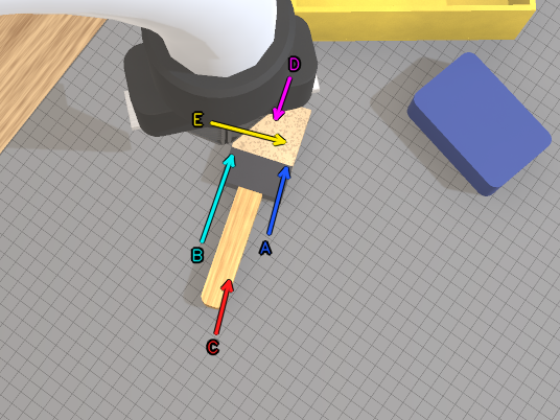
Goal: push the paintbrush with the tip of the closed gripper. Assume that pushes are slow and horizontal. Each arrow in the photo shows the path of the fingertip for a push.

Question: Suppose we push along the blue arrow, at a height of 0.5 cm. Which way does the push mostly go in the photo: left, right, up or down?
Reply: up

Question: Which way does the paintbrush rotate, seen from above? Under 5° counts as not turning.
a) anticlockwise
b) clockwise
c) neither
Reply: a
